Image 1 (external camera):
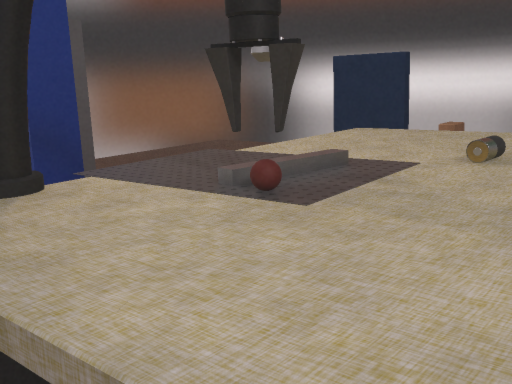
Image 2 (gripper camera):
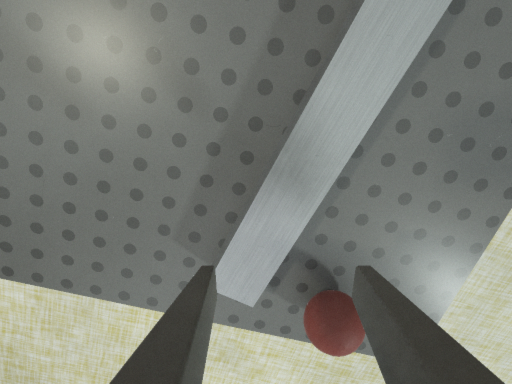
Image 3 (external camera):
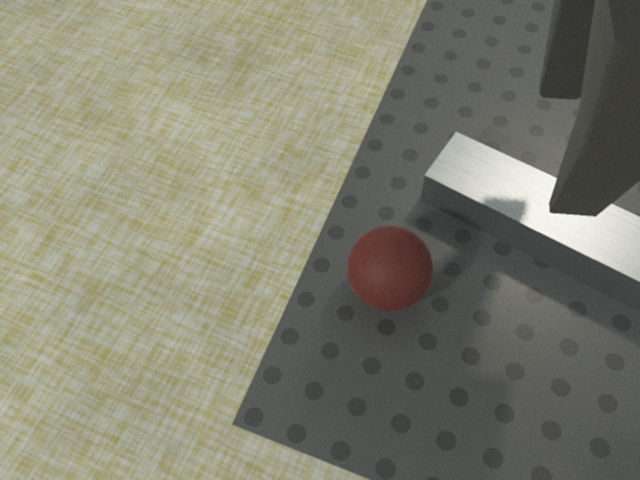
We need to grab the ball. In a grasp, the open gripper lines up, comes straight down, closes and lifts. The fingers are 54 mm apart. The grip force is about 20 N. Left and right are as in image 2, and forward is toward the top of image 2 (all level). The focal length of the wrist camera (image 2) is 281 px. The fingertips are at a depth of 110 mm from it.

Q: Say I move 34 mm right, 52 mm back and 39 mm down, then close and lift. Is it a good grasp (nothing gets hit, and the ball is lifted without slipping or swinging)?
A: Yes

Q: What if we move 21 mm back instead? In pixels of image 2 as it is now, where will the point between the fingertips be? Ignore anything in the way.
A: (282, 323)

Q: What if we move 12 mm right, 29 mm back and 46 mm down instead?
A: (297, 271)
